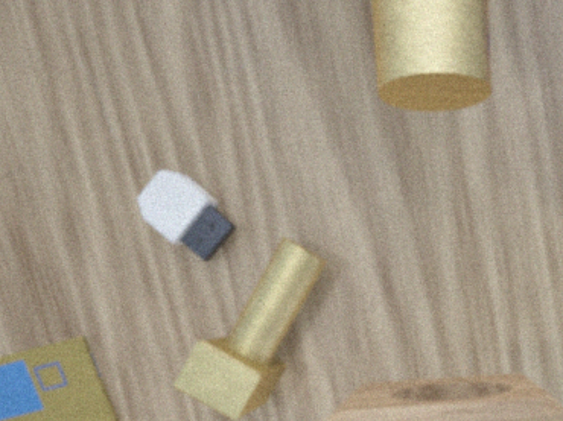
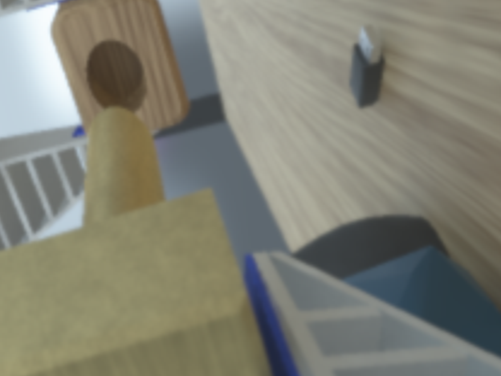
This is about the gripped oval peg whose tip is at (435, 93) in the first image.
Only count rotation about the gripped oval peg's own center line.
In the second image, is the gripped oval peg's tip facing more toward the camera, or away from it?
Away
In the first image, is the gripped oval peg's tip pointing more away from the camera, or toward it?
Toward
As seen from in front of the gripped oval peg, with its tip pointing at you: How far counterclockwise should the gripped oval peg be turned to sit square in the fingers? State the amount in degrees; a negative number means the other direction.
+14.2
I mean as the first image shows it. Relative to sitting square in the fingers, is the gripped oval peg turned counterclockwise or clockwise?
Clockwise
